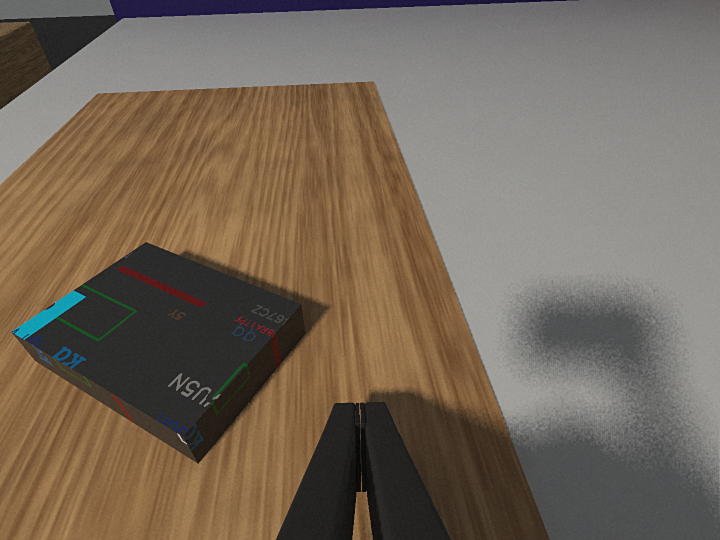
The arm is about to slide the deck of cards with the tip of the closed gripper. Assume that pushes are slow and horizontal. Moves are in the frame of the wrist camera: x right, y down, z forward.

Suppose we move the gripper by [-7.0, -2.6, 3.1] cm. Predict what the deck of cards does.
It slides along with almost no turn.
